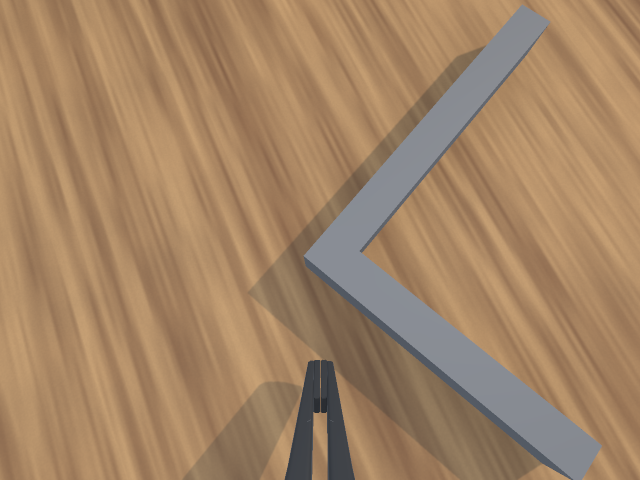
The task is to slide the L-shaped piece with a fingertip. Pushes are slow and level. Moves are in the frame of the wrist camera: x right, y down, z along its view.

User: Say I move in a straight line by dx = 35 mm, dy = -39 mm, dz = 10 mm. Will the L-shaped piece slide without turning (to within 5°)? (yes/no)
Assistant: yes
